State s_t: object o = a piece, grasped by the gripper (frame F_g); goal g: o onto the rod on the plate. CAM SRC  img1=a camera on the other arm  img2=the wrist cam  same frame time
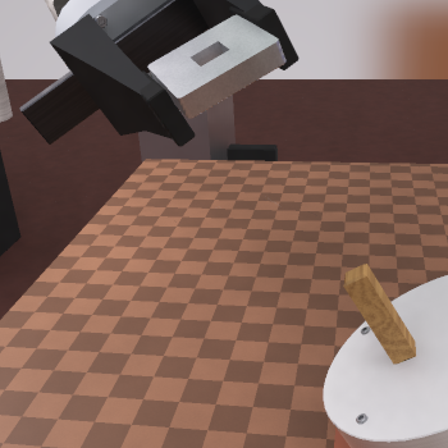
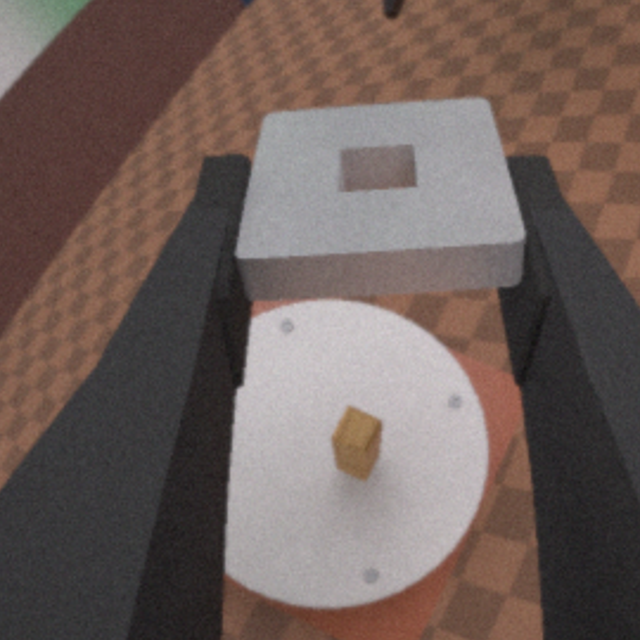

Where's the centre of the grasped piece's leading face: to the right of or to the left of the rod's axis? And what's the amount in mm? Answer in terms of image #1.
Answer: 2.8 mm left
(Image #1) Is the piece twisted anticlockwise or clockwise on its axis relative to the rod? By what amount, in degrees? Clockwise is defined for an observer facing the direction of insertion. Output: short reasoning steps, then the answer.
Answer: Across its leading end, its midline runs from x=171, y=101 to x=265, y=47
Matched to the rod, that would run from x=169, y=91 to x=270, y=56
So it's rolled about 27° anticlockwise
=> 27° anticlockwise
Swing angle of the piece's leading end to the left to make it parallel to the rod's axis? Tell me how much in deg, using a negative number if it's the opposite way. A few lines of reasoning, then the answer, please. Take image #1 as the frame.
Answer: Leading end at x=218, y=74
10 mm back along its center line: x=206, y=46
If it were straight, that would be at x=201, y=47
The difference has a component of 4.3 px to the right
At about 3.13 px/mm, that's 4.3 / 3.13 = 1.4 mm
Its rear end leans asin(1.4 / 10) = 8° that way, so its leading end points to the left
=> -8
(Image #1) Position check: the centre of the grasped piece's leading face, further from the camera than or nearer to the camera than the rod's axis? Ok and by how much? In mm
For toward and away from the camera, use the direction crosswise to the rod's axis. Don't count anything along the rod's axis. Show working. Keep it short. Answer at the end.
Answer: Image #1: leading end at x=218, y=74, rod at x=354, y=273
Image #2: leading end at x=380, y=210, rod at x=357, y=428
Let g be the gap along the axis, d the offset away from image #1's camera, and s the offset to the right in image #1
s ≈ -2.8 mm
In image #1 it looks 78.9 mm out along the axis: 0.91 g + 0.4 d = 78.9
In image #2 it looks 31.2 mm out along the axis: 0.25 g - 0.95 d + 0.19 s = 31.2
Solving: g = 90.9 mm, d = -9.5 mm
=> 9.5 mm nearer
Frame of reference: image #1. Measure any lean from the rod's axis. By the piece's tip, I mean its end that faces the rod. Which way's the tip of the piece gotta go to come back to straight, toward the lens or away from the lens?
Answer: Toward
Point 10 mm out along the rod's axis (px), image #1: x=341, y=253
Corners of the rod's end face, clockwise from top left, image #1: x=345, y=272, x=363, y=264, x=363, y=273, x=344, y=282
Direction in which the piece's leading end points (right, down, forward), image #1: [0.35, 0.67, 0.66]
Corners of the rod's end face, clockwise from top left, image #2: x=349, y=408, x=378, y=421, x=364, y=448, x=335, y=435
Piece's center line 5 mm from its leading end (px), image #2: x=378, y=182
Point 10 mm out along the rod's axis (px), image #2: x=356, y=418
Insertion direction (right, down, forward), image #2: [0.02, 0.52, 0.86]
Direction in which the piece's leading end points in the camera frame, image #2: [0.10, 0.79, 0.61]
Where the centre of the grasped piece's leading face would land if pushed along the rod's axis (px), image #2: x=373, y=393
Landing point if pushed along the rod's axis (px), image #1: x=353, y=286
